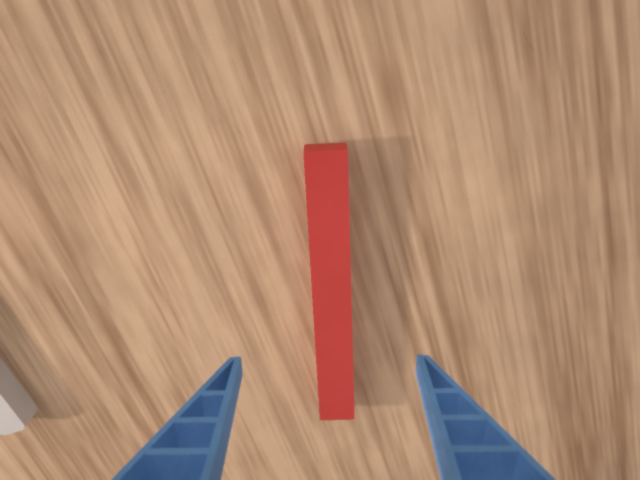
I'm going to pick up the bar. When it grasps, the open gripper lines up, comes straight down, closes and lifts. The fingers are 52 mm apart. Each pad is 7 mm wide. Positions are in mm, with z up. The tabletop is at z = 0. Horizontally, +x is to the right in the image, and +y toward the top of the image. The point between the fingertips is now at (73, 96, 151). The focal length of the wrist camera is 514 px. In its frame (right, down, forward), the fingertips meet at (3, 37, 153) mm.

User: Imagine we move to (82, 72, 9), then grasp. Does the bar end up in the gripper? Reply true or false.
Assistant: true
